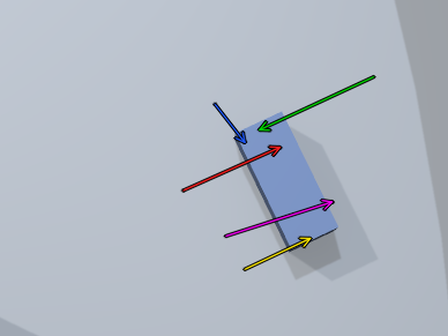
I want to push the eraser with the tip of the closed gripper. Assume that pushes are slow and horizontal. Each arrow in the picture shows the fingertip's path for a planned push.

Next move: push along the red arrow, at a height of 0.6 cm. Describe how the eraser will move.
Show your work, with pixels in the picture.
The push goes from [183, 190] to [279, 147].
In the picture, it goes mostly right.
The center of mass is at [285, 182].
The push's line passes above the center of mass.
Pushing right, above the center of mass, turns it clockwise.
Answer: It slides, and turns clockwise by about 40° (seen from above).
